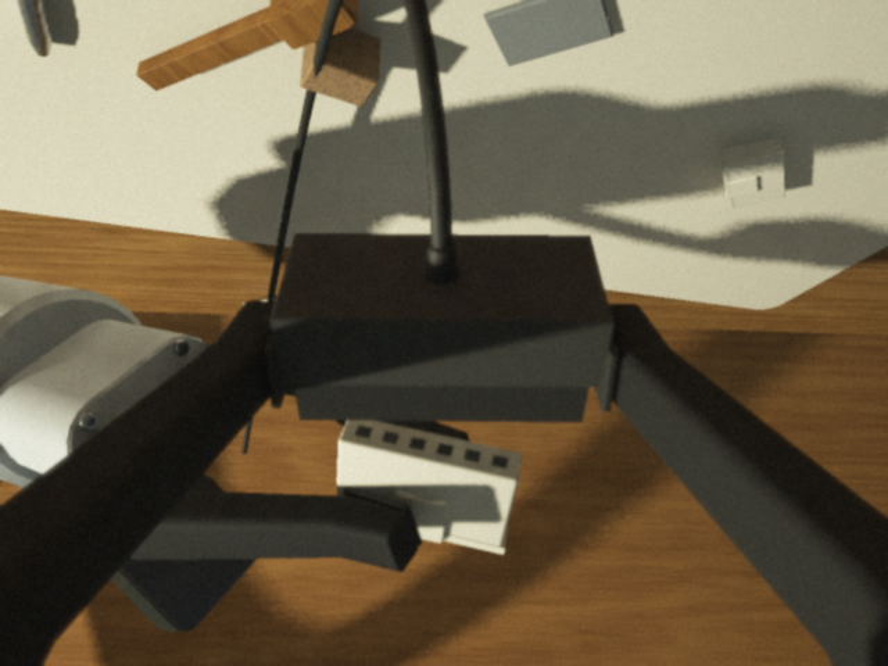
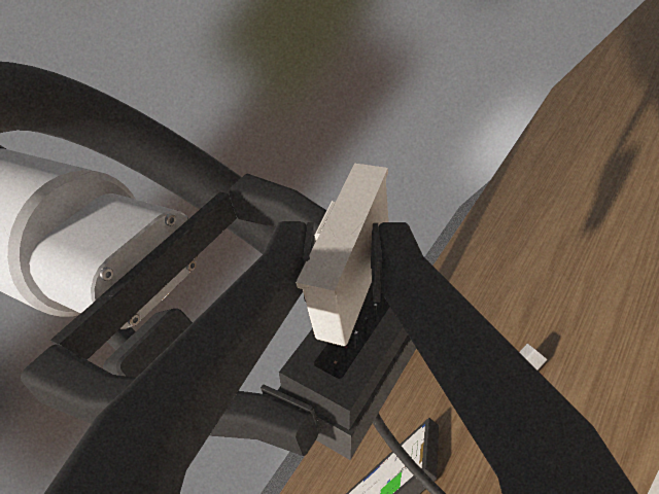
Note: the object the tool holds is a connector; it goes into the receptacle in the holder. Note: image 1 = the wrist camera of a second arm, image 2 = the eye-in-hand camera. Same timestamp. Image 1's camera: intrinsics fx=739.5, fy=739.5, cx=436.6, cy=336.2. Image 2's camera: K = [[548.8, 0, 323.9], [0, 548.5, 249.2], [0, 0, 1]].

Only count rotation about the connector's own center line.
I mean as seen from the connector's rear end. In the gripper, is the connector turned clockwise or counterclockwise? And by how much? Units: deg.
19° clockwise
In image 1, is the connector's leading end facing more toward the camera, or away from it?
toward
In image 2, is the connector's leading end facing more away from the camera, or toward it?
away
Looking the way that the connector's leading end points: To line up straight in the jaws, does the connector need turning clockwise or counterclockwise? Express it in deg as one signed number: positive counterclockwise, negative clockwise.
19
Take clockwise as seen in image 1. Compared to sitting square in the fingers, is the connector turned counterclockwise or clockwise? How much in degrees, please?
19° counterclockwise
